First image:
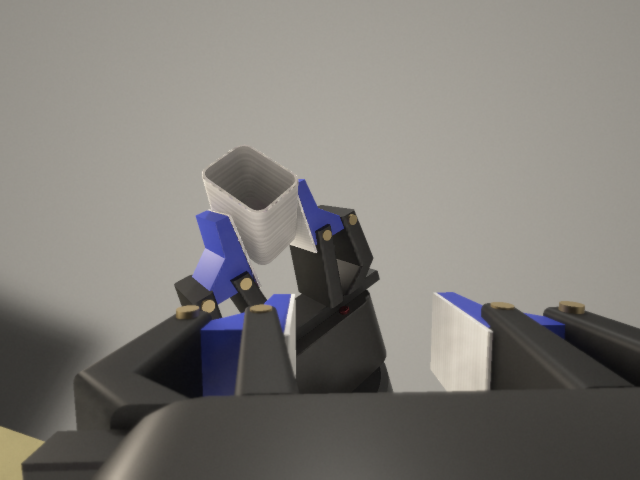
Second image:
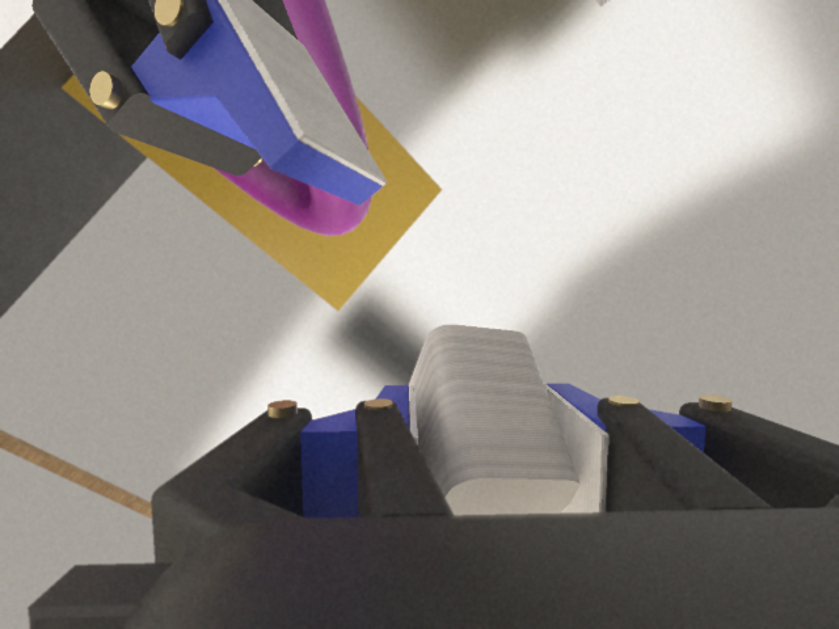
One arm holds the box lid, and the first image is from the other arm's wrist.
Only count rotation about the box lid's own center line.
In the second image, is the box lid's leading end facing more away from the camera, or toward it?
Away

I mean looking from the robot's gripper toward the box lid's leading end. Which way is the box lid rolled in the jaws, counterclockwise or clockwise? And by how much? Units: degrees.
13° clockwise
